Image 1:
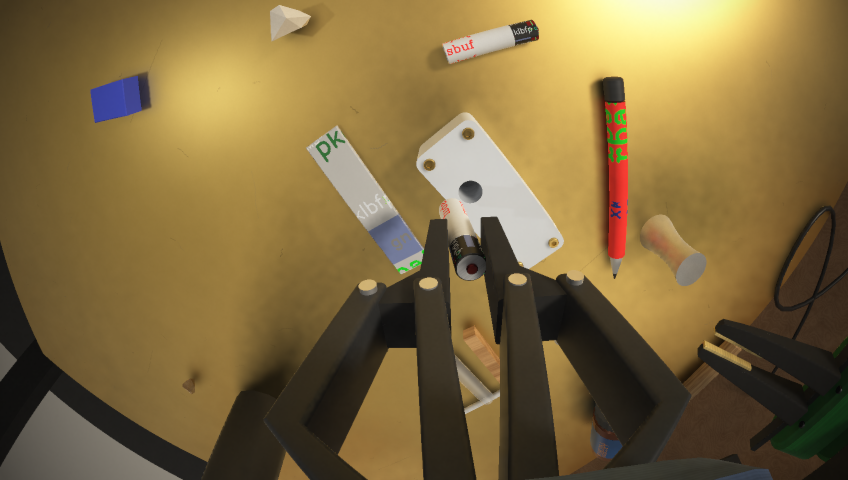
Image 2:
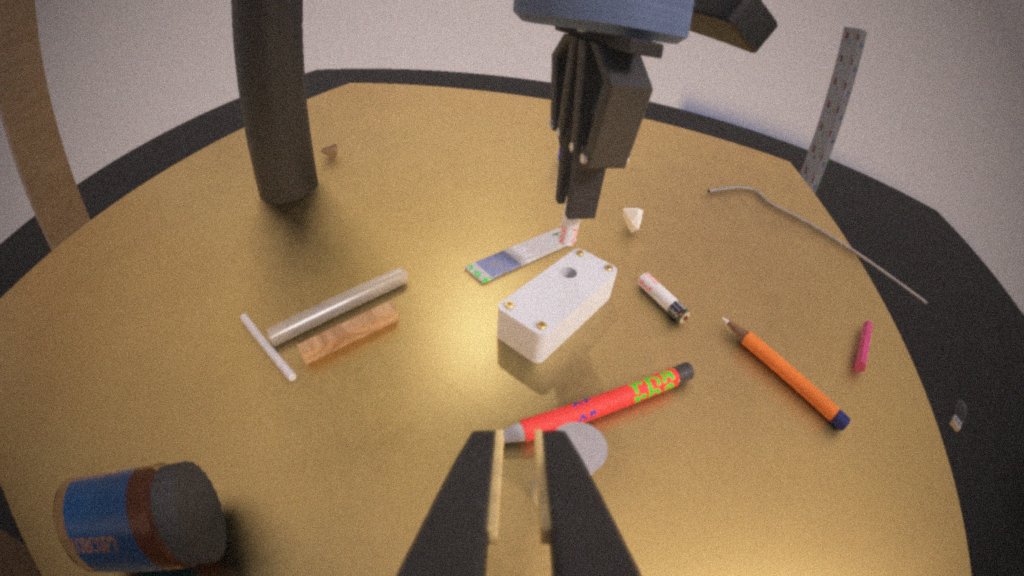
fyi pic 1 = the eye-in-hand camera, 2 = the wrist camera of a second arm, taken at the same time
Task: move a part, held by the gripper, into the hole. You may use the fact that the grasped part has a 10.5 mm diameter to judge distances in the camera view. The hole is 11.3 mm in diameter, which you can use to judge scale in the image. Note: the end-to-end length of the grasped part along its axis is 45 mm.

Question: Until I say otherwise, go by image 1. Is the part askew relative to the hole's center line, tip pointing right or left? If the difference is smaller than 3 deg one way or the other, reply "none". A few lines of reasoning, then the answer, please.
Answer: Tip at (451, 209)
30 mm back along its center line: (463, 245)
If it were straight, that would be at (453, 245)
The difference has a component of 10.3 px right
At about 2.91 px/mm, that's 10.3 / 2.91 = 3.5 mm
Its tail end leans asin(3.5 / 30) = 7° that way, so its tip points left
=> Left
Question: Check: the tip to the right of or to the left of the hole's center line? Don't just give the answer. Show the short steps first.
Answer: Tip at (451, 209), hole at (470, 192)
Gap along the axis ≈ 17.0 mm
Pushed straight in, it lands at (450, 194)
Its miss has a component of 20.4 px left
Scale that way ≈ 2.17 px/mm
Offset = 20.4 / 2.17 = 9.4 mm
=> Left
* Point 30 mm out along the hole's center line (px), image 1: (476, 220)
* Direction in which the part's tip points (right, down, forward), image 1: [-0.09, -0.49, 0.87]
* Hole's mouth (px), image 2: (568, 272)
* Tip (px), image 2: (566, 240)
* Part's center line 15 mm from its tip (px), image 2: (570, 221)
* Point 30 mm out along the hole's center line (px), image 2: (575, 231)
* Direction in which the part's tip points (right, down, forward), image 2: [-0.09, 0.68, 0.72]
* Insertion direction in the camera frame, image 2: [-0.07, 0.77, 0.64]
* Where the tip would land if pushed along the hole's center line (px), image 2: (562, 263)
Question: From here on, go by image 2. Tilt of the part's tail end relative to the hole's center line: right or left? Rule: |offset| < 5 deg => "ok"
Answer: ok
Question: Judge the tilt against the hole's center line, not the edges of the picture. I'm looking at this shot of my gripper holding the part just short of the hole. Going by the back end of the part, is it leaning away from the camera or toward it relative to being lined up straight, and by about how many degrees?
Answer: Toward the camera, 6°
